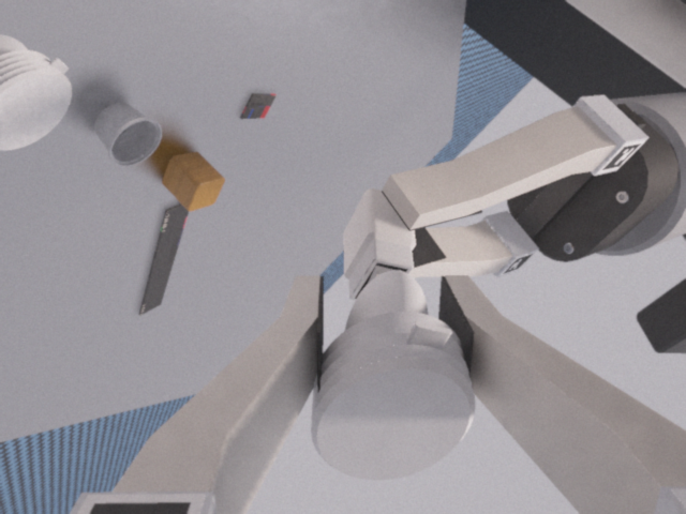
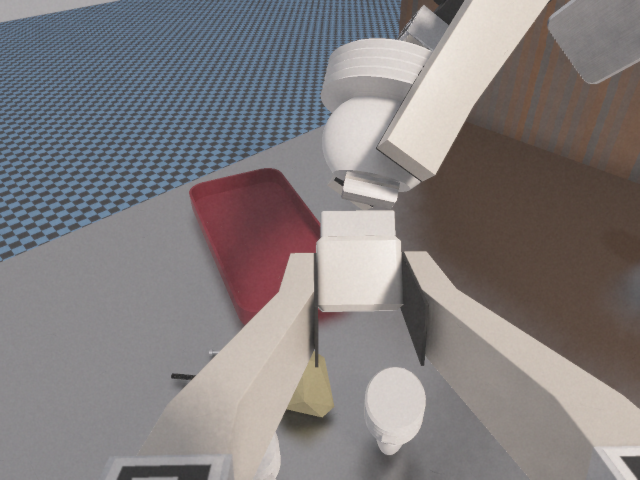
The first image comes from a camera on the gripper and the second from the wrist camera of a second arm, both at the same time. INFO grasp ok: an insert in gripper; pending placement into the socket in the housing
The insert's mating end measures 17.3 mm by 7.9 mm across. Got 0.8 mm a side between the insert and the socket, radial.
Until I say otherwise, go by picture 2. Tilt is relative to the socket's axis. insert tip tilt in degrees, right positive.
-12
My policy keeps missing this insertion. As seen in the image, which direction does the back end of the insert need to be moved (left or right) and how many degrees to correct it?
Left, 12 degrees
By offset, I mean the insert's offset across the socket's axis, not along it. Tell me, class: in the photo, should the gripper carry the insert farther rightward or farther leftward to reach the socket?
It should carry it farther leftward.
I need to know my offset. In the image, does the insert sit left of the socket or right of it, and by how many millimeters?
Right of it, 3.9 mm
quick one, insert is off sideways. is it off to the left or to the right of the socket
to the right
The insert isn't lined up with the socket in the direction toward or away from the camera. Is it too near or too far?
Too far
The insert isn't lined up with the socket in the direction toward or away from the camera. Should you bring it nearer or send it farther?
Nearer
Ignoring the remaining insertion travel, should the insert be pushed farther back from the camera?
No.
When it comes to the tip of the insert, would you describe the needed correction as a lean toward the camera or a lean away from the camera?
Away
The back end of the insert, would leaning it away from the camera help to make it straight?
No
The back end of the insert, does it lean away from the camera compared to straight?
Yes
